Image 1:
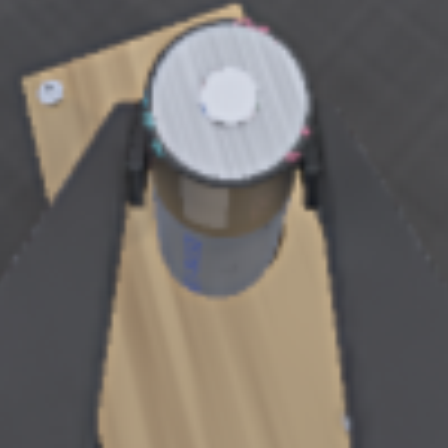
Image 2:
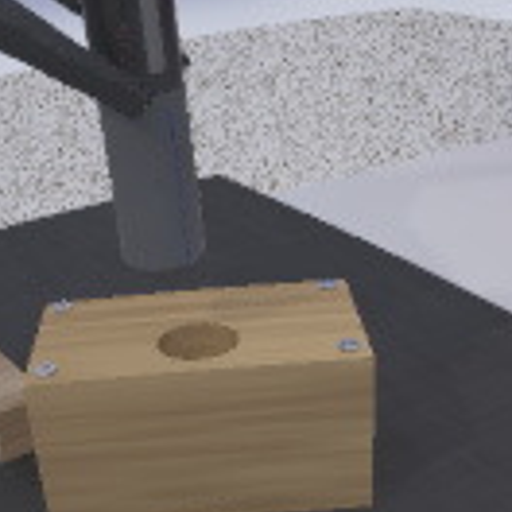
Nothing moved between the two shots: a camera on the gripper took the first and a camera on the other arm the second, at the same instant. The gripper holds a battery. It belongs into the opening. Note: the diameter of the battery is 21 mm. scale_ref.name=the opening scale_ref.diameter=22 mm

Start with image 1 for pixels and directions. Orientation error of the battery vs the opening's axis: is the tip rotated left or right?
left
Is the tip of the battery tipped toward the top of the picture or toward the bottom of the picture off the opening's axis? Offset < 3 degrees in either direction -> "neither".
neither
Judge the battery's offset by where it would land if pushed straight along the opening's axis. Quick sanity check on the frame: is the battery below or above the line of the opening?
Below
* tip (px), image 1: (217, 232)
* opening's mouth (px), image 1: (230, 223)
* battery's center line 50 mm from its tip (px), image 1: (224, 147)
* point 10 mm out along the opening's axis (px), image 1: (225, 211)
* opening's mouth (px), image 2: (198, 340)
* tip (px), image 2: (164, 251)
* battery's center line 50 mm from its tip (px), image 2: (136, 63)
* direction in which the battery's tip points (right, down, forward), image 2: [0.10, 0.76, 0.64]
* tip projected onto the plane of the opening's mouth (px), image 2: (173, 339)
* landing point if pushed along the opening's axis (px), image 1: (230, 260)
